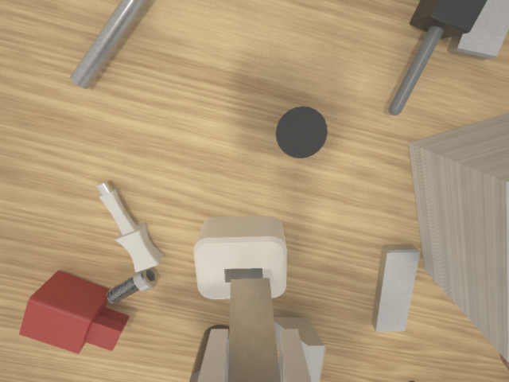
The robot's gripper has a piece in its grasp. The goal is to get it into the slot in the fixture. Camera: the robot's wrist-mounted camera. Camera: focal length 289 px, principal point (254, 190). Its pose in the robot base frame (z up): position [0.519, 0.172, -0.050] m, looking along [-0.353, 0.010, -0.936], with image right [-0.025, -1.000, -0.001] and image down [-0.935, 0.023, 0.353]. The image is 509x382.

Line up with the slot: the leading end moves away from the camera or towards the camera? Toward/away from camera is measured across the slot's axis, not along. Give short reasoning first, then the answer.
Leading end at (250, 281), slot at (243, 275)
Gap along the axis ≈ 6.5 mm
Pushed straight in, it lands at (250, 272)
Its miss has a component of 3.3 px towards the camera
Scale that way ≈ 1.85 px/mm
Offset = 3.3 / 1.85 = 1.8 mm
=> Away

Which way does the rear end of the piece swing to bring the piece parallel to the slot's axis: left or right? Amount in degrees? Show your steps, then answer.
Leading end at (250, 281)
30 mm back along its center line: (253, 354)
If it were straight, that would be at (248, 339)
The difference has a component of 5.2 px right
At about 2.94 px/mm, that's 5.2 / 2.94 = 1.8 mm
Its rear end leans asin(1.8 / 30) = 3° that way, so its leading end points left
=> Left, 3°

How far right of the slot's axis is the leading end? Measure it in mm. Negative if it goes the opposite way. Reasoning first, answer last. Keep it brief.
Leading end at (250, 281), slot at (243, 275)
Gap along the axis ≈ 6.5 mm
Pushed straight in, it lands at (250, 272)
Its miss has a component of 6.6 px right
Scale that way ≈ 2.21 px/mm
Offset = 6.6 / 2.21 = 3.0 mm
=> 3.0

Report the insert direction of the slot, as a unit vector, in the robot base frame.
[0.00, 0.00, -1.00]

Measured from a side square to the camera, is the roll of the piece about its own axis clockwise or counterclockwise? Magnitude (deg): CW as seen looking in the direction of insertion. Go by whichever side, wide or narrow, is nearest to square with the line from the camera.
Clockwise, 1°

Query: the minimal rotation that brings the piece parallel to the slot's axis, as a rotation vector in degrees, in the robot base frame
[-2, 16, 0]

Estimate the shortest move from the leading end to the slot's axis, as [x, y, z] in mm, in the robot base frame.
[-1.6, 3.1, 0.0]

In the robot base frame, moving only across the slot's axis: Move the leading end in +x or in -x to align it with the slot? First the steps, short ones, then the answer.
Move right ≈ -3.0 mm, along [-0.07, -1.00, 0.00]
Move away from the camera ≈ 1.8 mm, along [-1.00, 0.07, 0.00]
x: -3.0 × -0.07 + 1.8 × -1.0 = -1.6 mm
=> -x

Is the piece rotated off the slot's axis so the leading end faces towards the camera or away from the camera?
Towards

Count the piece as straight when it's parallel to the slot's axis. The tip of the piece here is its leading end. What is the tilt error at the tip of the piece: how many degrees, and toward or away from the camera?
16° toward the camera
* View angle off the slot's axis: 37°
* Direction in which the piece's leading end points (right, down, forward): [-0.05, -0.59, 0.80]
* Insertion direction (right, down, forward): [0.00, -0.35, 0.94]
